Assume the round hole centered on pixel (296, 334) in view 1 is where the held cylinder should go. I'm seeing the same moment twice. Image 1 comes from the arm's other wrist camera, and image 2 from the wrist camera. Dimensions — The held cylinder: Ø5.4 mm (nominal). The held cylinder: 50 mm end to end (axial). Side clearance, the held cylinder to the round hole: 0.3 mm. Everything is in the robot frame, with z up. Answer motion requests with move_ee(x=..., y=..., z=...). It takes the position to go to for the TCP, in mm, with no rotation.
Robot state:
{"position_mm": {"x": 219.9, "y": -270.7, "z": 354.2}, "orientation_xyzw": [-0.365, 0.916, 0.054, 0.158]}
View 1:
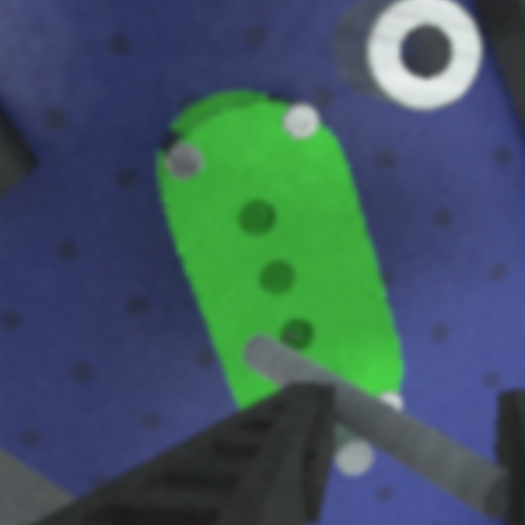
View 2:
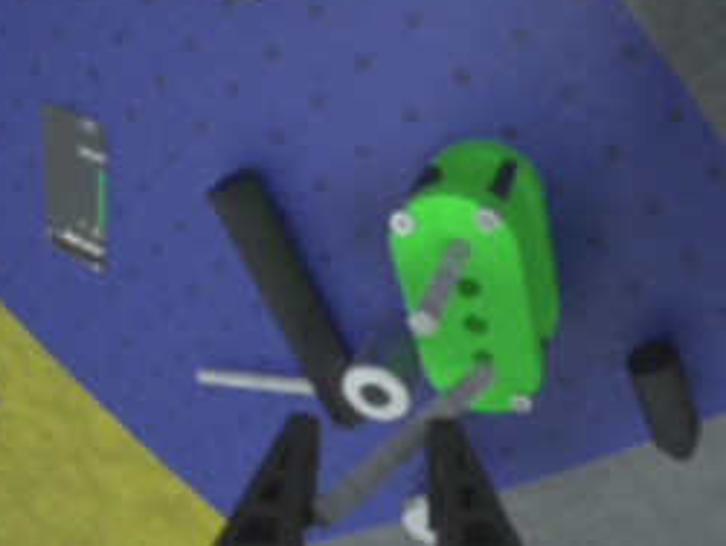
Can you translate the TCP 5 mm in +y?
move_ee(x=219.9, y=-265.7, z=354.2)
